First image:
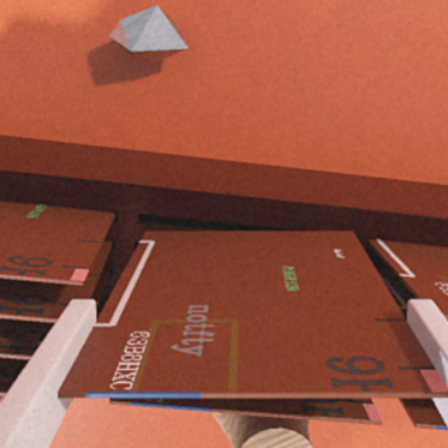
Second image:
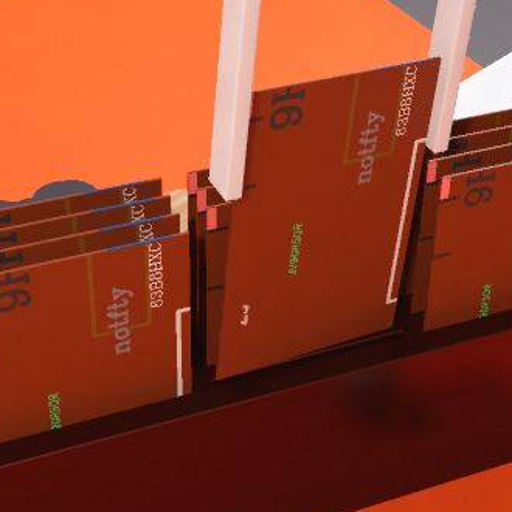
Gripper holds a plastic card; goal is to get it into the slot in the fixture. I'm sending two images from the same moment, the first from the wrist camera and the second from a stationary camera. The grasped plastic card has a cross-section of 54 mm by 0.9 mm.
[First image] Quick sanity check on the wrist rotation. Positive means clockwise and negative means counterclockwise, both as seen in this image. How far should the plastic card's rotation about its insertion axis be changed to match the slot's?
7°
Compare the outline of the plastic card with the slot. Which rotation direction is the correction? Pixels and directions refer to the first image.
Clockwise
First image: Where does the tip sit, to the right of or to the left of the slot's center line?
Right
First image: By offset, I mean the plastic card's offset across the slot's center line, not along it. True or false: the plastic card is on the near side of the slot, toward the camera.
False
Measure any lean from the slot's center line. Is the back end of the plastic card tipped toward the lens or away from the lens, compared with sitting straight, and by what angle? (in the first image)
Toward the lens, 2°
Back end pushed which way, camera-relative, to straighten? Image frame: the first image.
Away from the camera.
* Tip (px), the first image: (249, 232)
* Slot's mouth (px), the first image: (243, 229)
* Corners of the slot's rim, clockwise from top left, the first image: (139, 214), (345, 236), (344, 243), (139, 222)
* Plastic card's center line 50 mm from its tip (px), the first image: (251, 301)
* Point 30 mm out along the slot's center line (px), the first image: (253, 265)
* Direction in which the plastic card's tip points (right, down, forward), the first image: [0.00, -0.16, 0.99]
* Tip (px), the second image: (307, 352)
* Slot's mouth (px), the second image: (311, 357)
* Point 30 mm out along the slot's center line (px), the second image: (316, 271)
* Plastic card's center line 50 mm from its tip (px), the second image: (328, 199)
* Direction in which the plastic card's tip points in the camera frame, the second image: [-0.11, 0.87, 0.49]
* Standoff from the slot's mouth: 2 mm
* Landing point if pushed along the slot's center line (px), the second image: (306, 357)
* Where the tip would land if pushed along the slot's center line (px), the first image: (248, 230)
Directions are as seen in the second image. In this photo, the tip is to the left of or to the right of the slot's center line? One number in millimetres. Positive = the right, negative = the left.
-1
